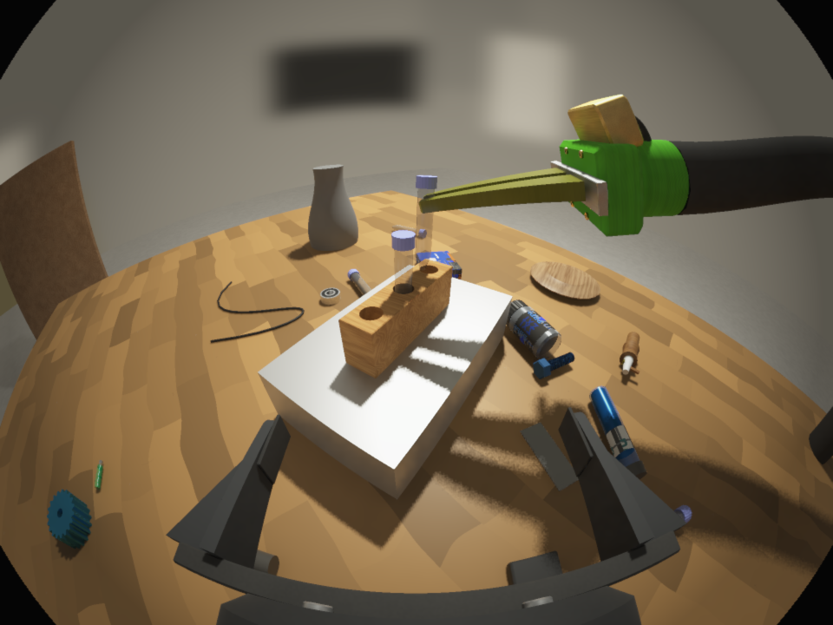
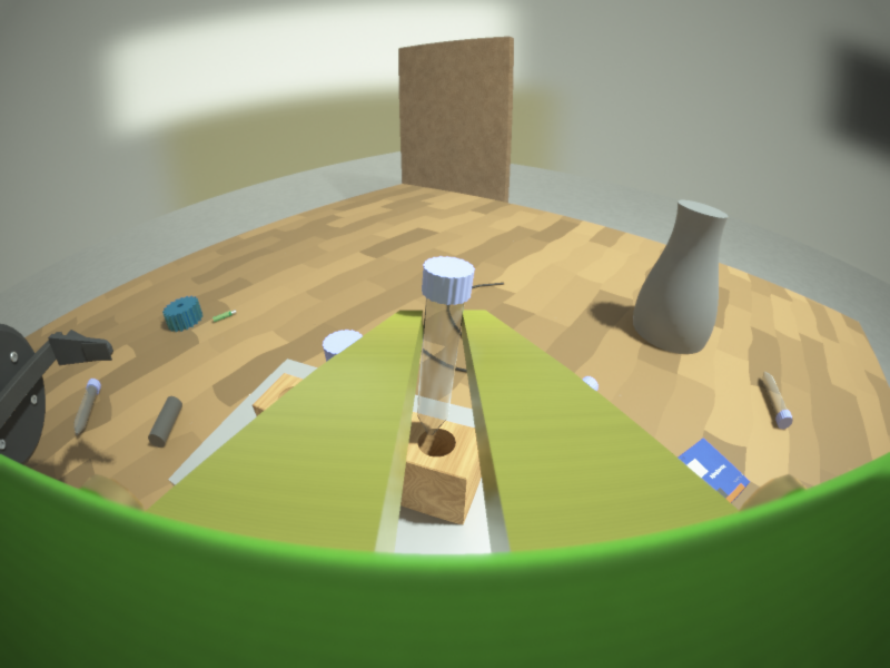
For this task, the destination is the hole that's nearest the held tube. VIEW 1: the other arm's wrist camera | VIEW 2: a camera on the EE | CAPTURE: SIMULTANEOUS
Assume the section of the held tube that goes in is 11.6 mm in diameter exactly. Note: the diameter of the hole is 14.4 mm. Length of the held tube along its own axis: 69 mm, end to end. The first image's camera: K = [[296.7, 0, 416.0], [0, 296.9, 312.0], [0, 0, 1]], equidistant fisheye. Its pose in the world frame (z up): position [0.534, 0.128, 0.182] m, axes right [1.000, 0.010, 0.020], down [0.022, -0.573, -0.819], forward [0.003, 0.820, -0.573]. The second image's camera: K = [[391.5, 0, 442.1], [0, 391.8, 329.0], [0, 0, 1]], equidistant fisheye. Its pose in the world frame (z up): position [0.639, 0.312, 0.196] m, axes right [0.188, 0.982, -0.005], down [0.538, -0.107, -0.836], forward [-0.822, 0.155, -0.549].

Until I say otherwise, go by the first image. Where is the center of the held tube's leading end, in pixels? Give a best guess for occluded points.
[422, 269]

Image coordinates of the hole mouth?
[428, 269]

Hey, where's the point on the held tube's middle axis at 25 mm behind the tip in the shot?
[423, 237]

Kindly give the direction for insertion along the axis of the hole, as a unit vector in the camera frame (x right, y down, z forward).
[-0.02, 0.82, 0.57]

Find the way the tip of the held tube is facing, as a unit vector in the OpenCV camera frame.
[-0.04, 0.87, 0.49]

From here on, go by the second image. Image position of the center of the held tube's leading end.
[430, 432]

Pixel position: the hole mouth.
[436, 442]

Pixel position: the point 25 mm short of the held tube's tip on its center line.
[435, 384]

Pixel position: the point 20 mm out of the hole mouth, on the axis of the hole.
[435, 404]

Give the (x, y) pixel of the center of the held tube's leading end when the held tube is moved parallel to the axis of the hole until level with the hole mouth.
[430, 433]

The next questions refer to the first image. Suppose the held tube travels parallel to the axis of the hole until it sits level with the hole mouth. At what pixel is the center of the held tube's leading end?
[422, 270]

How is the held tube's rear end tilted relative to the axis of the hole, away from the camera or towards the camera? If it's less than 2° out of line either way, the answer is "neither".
Away

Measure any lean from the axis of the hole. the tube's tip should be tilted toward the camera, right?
no

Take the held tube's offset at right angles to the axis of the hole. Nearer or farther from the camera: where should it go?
farther

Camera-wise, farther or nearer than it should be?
Nearer
